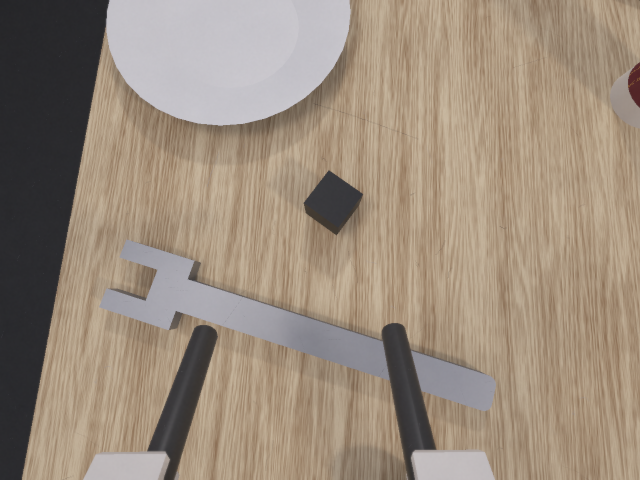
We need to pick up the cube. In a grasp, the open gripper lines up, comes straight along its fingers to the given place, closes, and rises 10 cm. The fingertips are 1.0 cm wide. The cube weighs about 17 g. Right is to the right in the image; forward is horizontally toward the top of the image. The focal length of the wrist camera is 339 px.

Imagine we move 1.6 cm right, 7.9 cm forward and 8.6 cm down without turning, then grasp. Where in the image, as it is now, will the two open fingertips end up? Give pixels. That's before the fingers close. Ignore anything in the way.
(286, 199) and (380, 198)

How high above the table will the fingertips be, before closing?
1.0 cm

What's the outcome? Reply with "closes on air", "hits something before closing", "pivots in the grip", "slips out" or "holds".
holds
